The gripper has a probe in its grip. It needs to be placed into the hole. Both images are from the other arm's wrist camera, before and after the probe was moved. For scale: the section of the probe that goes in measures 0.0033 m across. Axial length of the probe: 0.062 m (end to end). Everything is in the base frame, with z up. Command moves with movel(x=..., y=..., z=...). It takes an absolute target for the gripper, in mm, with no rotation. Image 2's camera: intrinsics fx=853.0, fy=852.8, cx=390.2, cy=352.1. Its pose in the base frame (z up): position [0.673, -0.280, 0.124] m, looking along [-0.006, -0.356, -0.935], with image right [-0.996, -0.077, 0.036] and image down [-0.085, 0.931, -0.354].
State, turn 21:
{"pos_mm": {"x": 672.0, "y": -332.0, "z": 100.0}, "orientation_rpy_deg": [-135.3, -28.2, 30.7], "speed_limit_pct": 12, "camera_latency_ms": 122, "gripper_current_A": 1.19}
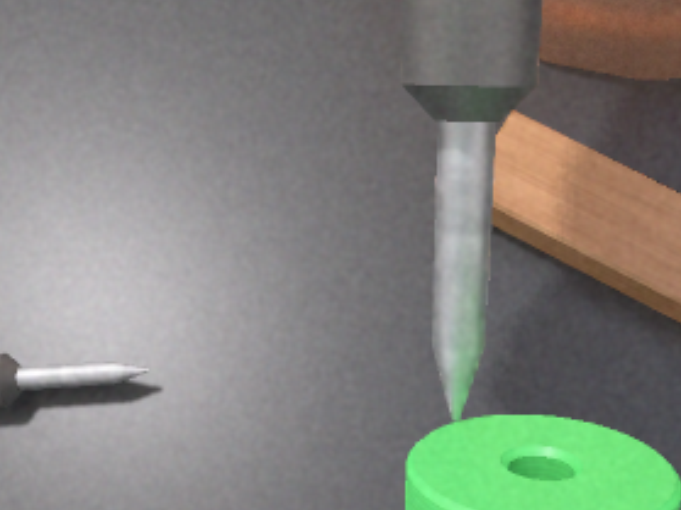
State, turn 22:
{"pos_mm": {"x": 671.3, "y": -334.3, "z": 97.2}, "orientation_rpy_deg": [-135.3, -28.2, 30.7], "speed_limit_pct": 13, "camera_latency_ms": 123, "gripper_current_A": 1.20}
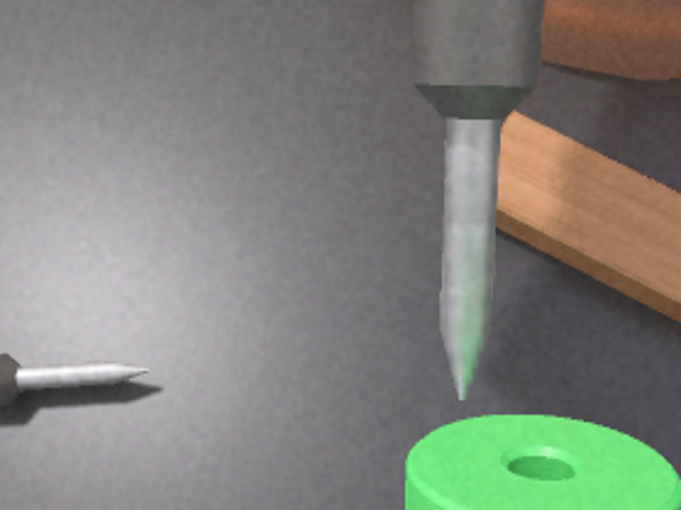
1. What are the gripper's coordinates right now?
{"x": 671.3, "y": -334.3, "z": 97.2}

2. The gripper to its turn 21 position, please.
movel(x=672.0, y=-332.0, z=100.0)
